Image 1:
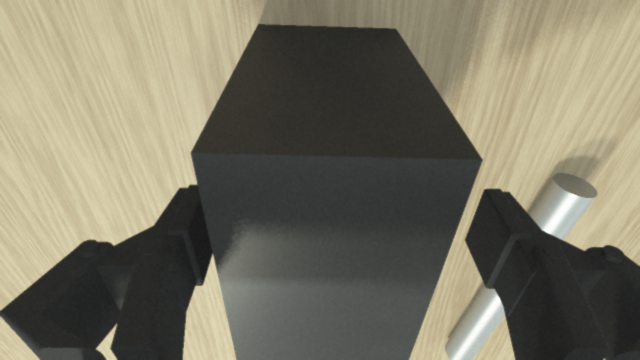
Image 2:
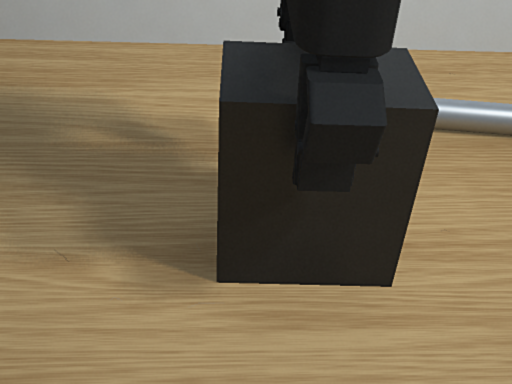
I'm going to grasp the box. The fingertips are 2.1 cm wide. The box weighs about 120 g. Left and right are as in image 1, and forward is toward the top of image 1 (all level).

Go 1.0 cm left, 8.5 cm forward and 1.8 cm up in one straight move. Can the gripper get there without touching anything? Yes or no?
Yes
